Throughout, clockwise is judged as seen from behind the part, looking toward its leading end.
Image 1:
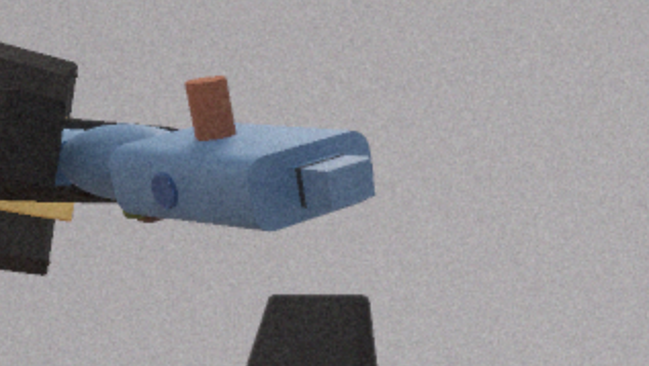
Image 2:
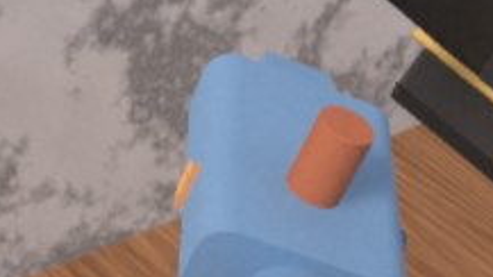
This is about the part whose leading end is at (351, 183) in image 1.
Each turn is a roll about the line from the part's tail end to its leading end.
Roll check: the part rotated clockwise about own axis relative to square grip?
yes
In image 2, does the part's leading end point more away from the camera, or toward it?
away
